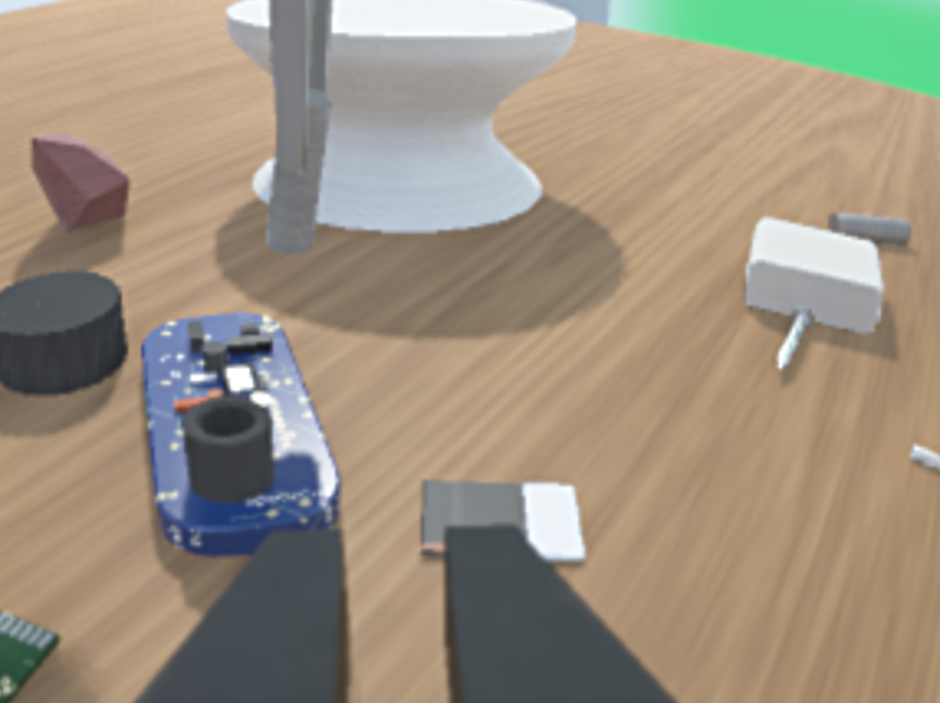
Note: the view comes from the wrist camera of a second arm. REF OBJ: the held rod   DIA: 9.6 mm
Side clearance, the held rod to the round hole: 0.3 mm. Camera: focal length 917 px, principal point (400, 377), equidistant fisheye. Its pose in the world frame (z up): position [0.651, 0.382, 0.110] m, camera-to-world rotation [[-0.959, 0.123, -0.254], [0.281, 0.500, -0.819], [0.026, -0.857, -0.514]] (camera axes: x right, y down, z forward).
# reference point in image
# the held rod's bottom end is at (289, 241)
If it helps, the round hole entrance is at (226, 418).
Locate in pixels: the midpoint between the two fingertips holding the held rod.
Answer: (301, 160)
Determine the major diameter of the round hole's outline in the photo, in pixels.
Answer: 56
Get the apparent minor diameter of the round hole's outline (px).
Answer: 31
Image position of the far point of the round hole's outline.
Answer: (226, 403)
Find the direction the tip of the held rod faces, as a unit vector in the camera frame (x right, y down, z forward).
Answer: [-0.16, 0.76, 0.62]
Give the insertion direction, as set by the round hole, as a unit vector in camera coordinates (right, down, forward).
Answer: [-0.03, 0.86, 0.51]
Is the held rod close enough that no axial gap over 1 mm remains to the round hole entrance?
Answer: no
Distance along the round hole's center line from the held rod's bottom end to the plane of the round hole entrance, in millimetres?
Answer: 18 mm
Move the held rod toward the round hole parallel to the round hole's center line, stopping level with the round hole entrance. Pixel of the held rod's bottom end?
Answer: (292, 321)
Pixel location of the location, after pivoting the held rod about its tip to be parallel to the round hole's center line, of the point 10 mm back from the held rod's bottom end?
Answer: (288, 195)
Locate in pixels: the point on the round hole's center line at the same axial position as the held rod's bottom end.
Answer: (218, 327)
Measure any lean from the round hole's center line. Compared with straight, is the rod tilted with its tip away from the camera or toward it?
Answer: It's tilted with its tip away from the camera.
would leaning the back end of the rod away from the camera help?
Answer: yes
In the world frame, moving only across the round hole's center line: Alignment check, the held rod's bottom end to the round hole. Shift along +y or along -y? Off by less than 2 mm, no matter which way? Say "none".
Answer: +y
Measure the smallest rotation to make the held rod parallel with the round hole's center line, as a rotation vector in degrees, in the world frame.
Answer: [10, 5, 0]
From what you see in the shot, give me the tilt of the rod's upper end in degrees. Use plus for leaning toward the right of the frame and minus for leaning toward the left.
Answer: 6°
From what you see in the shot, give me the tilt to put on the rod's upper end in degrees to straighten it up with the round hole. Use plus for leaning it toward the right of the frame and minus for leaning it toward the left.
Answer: -6°
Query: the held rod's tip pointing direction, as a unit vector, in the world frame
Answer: [0.09, -0.17, -0.98]
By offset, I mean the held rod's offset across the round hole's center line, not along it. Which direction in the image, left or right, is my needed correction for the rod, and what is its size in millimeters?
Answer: Left, 14 mm
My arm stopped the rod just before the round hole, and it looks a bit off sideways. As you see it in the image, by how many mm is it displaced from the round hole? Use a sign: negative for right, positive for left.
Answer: -14 mm
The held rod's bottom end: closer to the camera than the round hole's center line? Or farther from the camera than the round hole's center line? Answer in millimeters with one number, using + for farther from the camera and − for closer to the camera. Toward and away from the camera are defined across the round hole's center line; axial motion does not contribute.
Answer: 36
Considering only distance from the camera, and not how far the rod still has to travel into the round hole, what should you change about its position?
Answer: Move it closer to the camera
